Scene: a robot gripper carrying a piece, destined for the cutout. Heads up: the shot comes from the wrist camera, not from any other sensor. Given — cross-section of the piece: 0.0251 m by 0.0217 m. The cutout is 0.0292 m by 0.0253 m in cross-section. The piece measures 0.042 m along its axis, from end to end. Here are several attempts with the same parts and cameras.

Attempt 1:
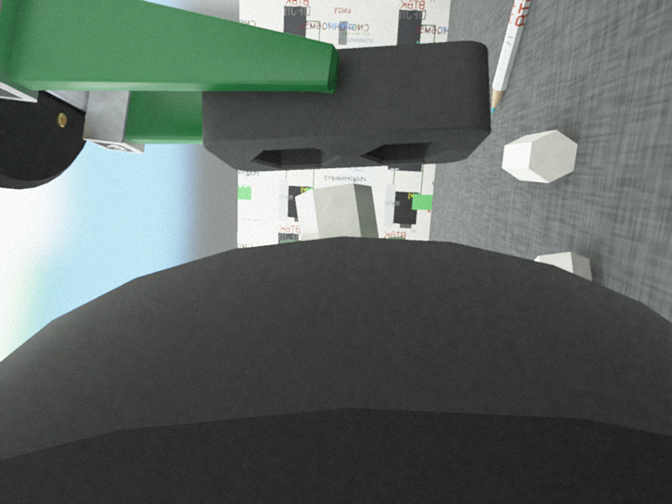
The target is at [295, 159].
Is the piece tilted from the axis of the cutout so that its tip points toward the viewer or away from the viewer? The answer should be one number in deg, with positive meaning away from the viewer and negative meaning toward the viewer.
0

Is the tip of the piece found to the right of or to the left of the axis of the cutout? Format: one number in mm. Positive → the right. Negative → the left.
+12.1

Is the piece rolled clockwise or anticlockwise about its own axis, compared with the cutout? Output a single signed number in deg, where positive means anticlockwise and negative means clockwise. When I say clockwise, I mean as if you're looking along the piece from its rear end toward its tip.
-3

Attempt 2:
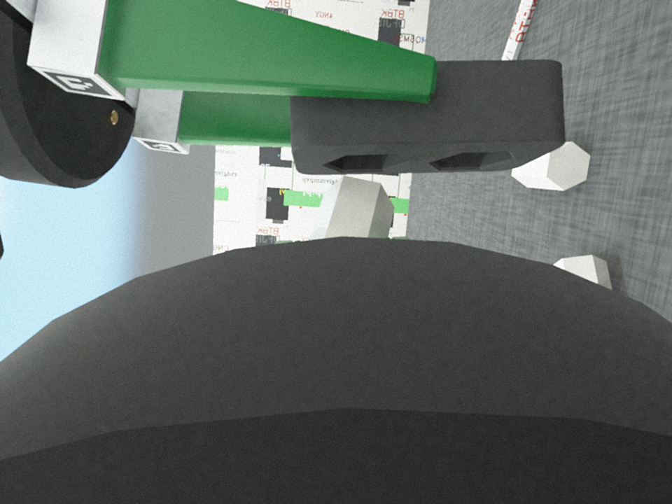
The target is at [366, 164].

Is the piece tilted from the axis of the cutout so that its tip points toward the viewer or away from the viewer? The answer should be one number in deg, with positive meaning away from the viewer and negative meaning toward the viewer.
+33

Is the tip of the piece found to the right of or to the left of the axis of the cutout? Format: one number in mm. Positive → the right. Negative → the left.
-2.9

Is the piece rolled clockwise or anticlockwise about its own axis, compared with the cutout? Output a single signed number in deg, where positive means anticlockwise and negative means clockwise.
+3

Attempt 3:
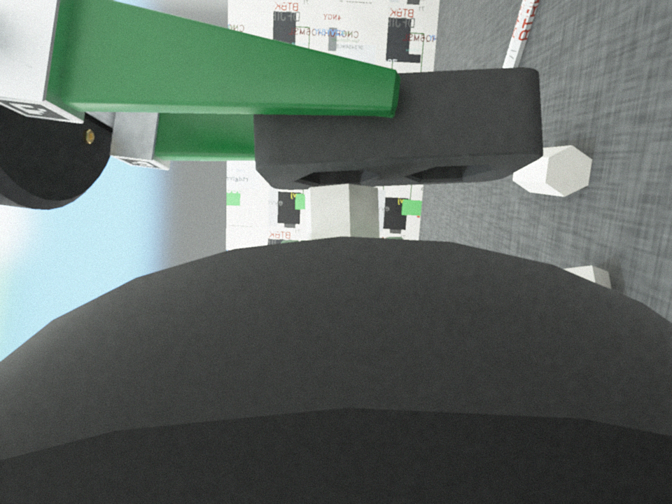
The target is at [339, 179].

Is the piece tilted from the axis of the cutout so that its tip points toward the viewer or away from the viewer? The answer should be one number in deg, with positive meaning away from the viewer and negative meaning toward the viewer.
0

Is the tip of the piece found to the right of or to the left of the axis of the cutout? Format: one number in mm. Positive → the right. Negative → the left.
+0.1

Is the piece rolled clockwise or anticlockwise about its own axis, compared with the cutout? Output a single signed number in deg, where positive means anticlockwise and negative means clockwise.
+19

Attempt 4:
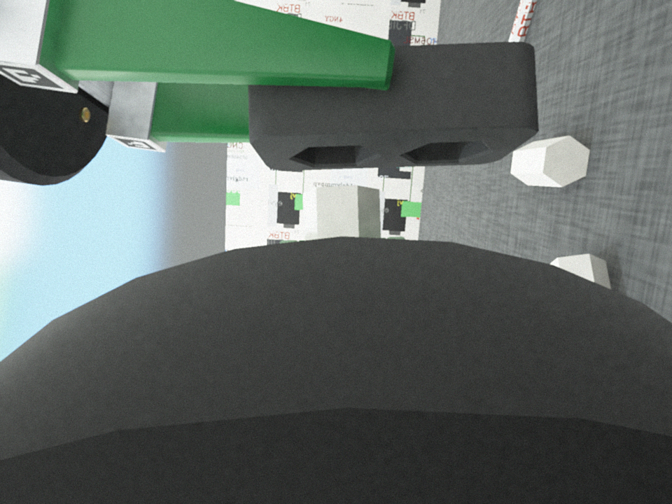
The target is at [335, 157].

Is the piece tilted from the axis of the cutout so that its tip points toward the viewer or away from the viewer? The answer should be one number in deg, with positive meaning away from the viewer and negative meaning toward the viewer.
-2

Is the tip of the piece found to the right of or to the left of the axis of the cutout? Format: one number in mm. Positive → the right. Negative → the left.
+1.6

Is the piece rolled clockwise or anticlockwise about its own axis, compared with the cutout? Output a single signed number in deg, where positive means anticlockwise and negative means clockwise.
+7
